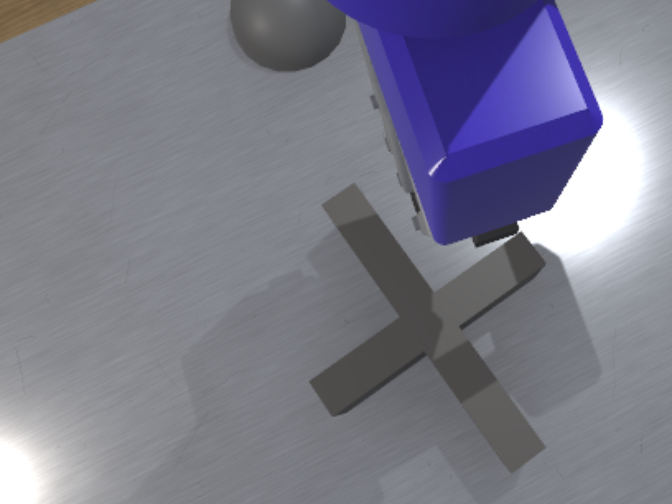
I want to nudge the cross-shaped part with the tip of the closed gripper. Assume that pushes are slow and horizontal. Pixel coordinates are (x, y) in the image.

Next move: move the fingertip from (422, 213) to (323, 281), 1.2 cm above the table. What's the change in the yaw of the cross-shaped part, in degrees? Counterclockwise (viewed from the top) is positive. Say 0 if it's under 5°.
42
